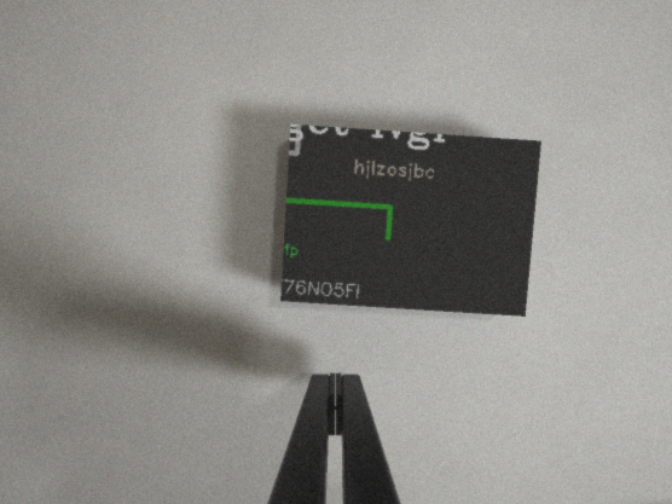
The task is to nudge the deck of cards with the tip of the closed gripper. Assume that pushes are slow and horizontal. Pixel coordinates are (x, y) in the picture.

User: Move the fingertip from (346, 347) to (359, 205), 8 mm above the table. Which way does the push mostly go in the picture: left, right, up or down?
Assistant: up

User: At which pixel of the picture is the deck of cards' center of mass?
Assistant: (405, 220)

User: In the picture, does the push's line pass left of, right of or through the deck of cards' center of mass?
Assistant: Left of it

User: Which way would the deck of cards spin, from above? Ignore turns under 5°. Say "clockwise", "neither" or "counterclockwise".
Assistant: clockwise
